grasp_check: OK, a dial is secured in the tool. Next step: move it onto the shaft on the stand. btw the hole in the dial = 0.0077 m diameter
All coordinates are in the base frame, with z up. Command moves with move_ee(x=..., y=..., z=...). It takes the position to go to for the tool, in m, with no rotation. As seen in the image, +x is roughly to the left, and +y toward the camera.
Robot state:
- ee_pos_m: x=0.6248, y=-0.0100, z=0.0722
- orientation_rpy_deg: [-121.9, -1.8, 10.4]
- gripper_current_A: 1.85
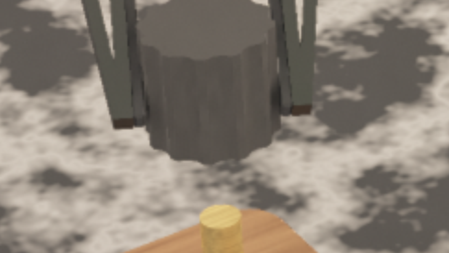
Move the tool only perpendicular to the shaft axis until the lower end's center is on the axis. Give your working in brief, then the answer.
Now at x=0.6248, y=-0.0100, z=0.0722
Move by x=-0.0002, y=0.0016, z=0.0000
x: 0.6248 - 0.0002 = 0.6246
y: -0.0100 + 0.0016 = -0.0084
z: 0.0722 + 0.0000 = 0.0722
So: move_ee(x=0.6246, y=-0.0084, z=0.0722)

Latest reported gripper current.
1.85 A
